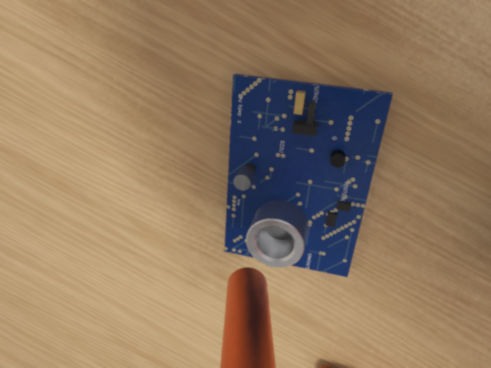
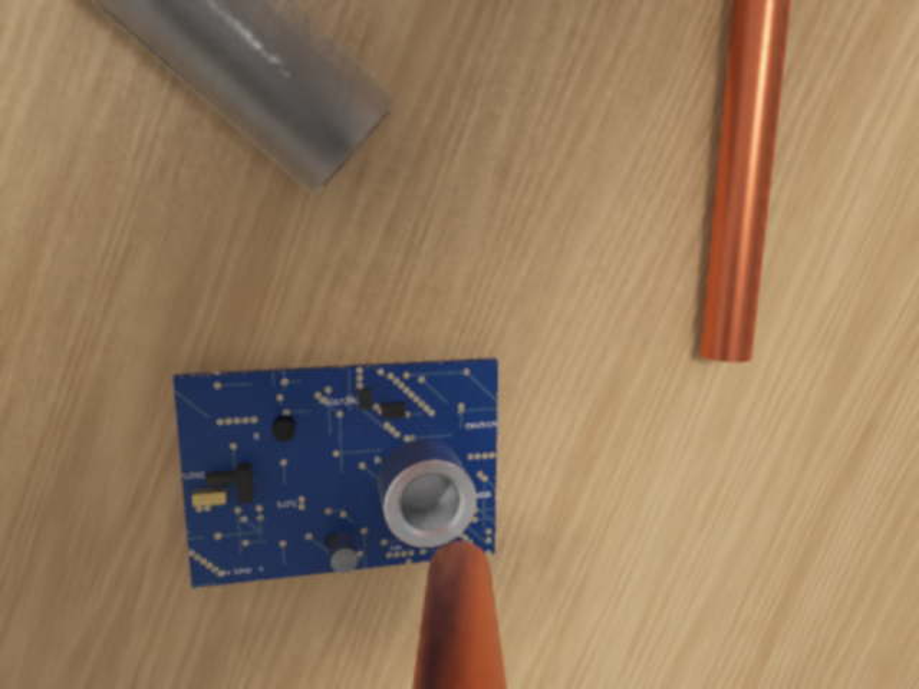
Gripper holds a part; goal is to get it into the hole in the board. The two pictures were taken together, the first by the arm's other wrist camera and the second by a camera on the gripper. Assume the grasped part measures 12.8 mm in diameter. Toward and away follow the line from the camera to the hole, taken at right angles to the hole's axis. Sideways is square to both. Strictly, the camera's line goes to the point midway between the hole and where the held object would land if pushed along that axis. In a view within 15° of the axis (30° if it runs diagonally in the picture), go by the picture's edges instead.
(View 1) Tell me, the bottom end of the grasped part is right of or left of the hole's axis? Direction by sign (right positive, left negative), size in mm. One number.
-4.5
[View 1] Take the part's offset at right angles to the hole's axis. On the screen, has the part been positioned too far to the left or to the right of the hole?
It has been positioned too far to the left.
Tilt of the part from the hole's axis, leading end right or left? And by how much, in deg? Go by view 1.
11° left
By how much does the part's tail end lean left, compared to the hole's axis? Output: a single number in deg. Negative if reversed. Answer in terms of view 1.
-11
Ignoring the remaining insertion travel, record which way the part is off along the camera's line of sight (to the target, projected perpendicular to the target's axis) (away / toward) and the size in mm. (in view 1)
Away, 2.6 mm
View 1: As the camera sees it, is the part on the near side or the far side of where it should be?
the far side
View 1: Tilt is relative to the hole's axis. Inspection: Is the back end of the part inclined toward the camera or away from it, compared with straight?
The back end is inclined 15° toward the camera.
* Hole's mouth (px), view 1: [274, 244]
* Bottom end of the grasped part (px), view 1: [247, 285]
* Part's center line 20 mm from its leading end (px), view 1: [247, 323]
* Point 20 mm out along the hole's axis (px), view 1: [263, 280]
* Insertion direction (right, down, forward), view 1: [0.24, -0.44, 0.87]
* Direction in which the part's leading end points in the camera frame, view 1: [0.00, -0.27, 0.96]
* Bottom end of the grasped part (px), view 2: [459, 572]
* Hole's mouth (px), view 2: [431, 505]
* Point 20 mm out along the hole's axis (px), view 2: [449, 547]
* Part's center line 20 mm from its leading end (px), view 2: [459, 608]
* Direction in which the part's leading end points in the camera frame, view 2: [0.00, 0.00, 1.00]
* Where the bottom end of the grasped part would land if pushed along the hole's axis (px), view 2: [439, 523]
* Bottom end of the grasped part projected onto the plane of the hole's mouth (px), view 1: [261, 246]
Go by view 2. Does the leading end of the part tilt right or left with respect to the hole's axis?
Right
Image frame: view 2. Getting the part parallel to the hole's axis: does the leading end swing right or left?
Left
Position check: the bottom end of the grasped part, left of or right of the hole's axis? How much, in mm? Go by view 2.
0.0 mm
